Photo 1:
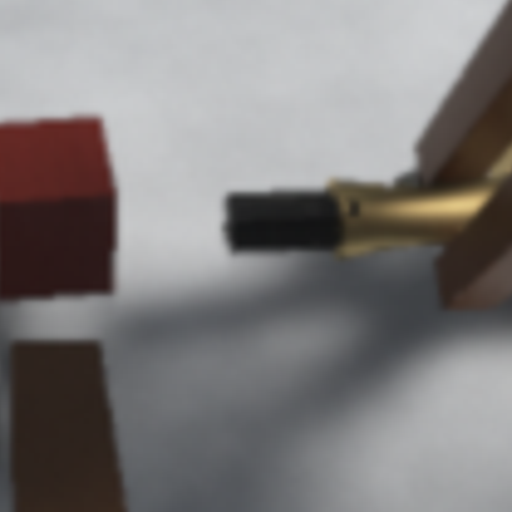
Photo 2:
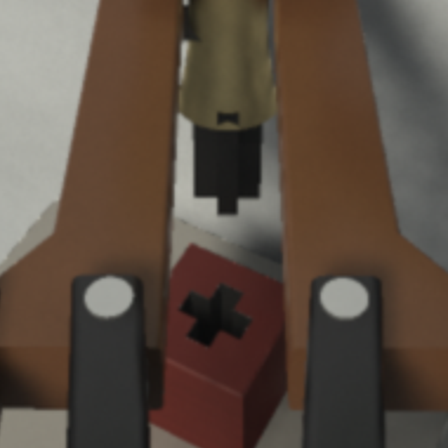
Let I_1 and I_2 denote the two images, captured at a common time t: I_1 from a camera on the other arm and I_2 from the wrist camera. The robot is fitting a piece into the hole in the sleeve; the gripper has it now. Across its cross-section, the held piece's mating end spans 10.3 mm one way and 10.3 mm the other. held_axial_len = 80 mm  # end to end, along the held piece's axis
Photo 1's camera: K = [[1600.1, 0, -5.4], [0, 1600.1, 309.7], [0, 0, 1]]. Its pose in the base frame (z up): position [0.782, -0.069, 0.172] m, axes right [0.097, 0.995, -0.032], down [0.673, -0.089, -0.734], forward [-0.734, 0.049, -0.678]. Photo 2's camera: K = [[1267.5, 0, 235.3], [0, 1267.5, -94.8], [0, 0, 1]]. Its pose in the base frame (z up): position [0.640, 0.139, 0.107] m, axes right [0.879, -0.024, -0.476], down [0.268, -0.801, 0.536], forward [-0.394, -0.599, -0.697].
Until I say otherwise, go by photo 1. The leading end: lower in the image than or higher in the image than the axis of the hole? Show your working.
Leading end at [228, 223], hole at [109, 204]
Gap along the axis ≈ 21.0 mm
Pushed straight in, it lands at [107, 232]
Its miss has a component of 28.0 px down in the image
Scale that way ≈ 5.89 px/mm
Offset = 28.0 / 5.89 = 4.8 mm
So: Lower

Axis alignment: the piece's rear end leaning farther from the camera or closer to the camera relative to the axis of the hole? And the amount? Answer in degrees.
2 degrees farther

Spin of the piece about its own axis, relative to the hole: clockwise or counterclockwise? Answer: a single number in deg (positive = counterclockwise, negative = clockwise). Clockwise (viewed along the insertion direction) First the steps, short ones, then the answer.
Across its leading end, its midline runs from [225, 197] to [231, 250]
Matched to the hole, that would run from [223, 206] to [233, 242]
So it's rolled about 28° counterclockwise
So: 28

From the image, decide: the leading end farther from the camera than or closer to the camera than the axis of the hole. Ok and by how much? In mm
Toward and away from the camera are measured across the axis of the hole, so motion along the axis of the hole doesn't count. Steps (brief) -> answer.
Photo 1: leading end at [228, 223], hole at [109, 204]
Photo 2: leading end at [227, 191], hole at [215, 314]
Let g be the gap along the axis, d the offset away from photo 1's camera, and s the offset downward in photo 1
s ≈ 4.8 mm
In photo 1 it looks 20.2 mm out along the axis: 0.99 g - 0.11 d = 20.2
In photo 2 it looks 18.1 mm out along the axis: 0.57 g + 0.77 d + 0.28 s = 18.1
Solving: g = 21.1 mm, d = 6.2 mm
So: 6.2 mm farther

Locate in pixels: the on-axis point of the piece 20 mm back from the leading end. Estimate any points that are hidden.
[342, 218]

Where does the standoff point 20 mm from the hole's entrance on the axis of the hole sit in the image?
[227, 195]

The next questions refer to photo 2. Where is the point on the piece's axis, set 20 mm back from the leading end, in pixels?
[227, 96]

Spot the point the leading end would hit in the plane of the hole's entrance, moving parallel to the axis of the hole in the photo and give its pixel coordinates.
[228, 274]

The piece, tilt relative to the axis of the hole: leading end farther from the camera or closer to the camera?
Closer

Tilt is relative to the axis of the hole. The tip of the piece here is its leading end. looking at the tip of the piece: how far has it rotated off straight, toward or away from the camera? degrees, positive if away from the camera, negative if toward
-3°
